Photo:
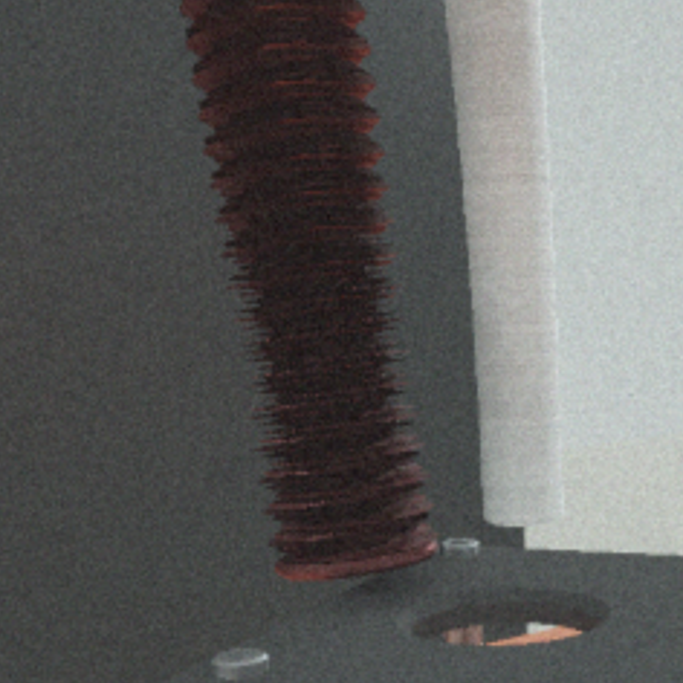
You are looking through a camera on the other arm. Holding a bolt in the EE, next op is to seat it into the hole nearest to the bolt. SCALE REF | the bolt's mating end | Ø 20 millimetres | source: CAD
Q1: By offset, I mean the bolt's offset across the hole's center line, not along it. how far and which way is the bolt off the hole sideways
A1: 16 mm left

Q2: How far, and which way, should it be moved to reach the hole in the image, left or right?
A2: 16 mm right

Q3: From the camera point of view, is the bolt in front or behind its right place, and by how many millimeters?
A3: Behind, 17 mm

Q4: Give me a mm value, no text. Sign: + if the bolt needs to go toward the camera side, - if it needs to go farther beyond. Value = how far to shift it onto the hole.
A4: 17

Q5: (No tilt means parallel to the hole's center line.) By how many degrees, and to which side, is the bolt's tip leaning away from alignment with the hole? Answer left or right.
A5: 4.8 degrees, right

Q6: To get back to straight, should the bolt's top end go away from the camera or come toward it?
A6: Toward
